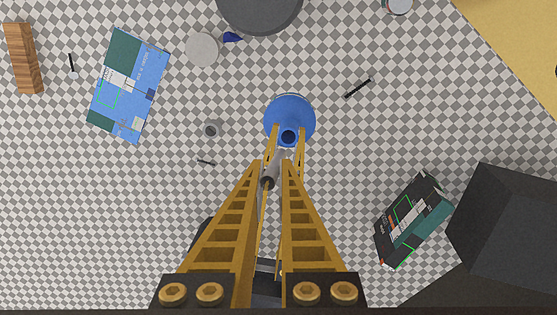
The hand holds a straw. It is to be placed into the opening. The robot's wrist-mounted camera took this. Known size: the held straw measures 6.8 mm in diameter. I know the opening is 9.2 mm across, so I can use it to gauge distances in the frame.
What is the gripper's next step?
Swing the straw's rear end 2.4° right and 6.9° down in the image, pivoting on its tip. Move the straw 4.1 mm right and 7.8 mm up in the image. Then guide it straight in.
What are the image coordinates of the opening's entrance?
x=288, y=137
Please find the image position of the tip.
x=281, y=153
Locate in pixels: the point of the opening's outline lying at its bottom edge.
x=288, y=144
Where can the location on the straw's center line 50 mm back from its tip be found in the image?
x=273, y=170
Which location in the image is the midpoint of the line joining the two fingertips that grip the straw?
x=271, y=169
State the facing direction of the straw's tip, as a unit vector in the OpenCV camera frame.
[0.08, -0.17, 0.98]
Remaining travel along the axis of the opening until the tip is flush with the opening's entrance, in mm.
Can't tell exactly from nearly end-on: probably 2 to 27 mm. A side view would settle it.
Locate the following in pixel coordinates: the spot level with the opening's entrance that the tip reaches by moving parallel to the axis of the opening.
x=281, y=148
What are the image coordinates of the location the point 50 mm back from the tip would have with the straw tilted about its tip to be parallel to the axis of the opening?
x=277, y=182
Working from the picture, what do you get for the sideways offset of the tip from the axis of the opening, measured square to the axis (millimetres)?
8.8 mm
